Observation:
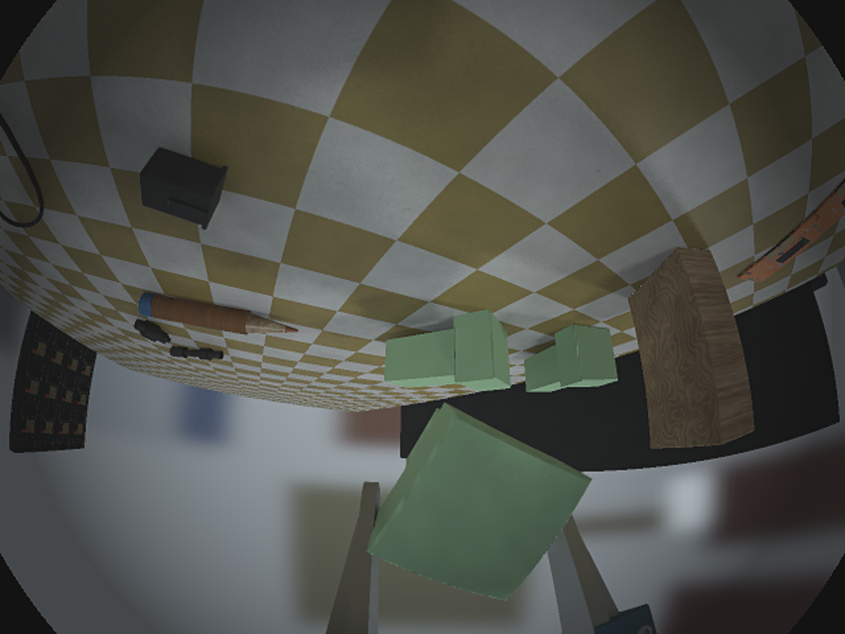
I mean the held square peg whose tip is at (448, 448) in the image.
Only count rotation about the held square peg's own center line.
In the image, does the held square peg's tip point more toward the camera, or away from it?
away
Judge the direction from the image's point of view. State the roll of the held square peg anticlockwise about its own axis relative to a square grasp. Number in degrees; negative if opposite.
-31
